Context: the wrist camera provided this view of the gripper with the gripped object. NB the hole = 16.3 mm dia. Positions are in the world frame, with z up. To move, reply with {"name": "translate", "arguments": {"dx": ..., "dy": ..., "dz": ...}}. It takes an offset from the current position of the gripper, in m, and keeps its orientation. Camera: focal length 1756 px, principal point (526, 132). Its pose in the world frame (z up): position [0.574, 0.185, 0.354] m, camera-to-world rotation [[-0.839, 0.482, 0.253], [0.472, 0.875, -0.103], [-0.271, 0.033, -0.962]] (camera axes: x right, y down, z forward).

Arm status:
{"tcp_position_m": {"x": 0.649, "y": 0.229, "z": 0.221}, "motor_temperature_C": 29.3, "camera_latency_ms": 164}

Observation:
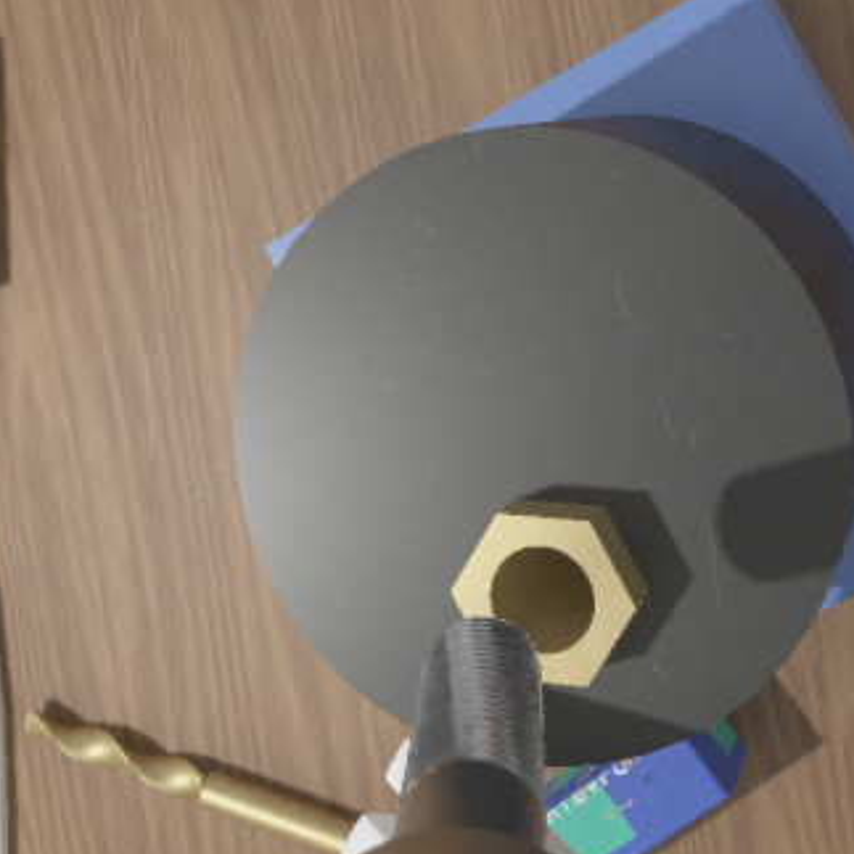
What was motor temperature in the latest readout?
29.3 C
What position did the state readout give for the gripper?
{"x": 0.649, "y": 0.229, "z": 0.221}
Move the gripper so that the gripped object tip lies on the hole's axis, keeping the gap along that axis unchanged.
{"name": "translate", "arguments": {"dx": 0.000, "dy": -0.001, "dz": 0.000}}
